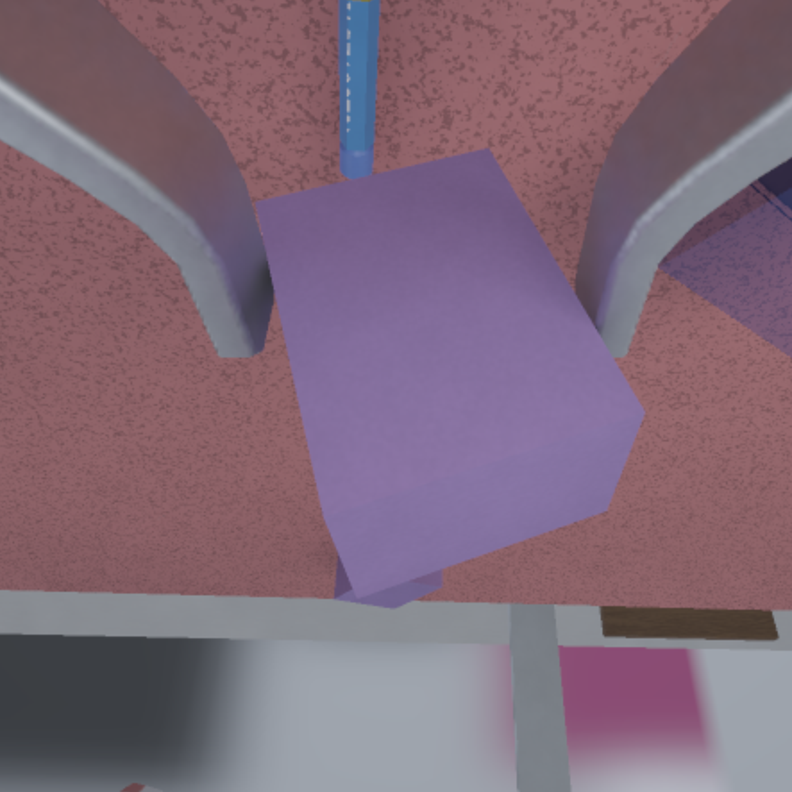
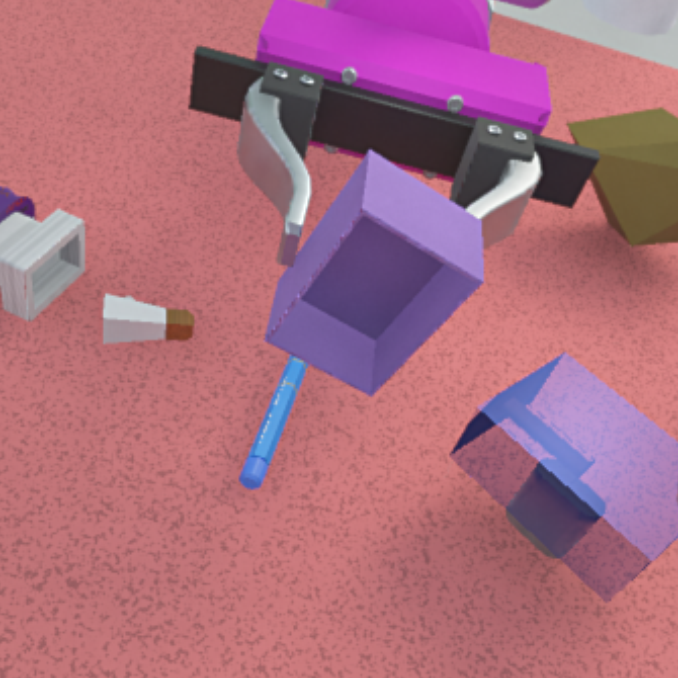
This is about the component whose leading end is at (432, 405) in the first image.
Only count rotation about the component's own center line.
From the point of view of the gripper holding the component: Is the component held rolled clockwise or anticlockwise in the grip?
anticlockwise
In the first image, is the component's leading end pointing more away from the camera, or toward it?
away
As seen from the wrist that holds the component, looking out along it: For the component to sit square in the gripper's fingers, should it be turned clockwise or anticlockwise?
clockwise
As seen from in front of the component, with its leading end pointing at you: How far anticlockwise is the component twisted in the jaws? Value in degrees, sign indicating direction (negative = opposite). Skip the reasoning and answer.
-18
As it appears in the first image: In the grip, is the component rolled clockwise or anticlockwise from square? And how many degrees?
anticlockwise, 18 degrees
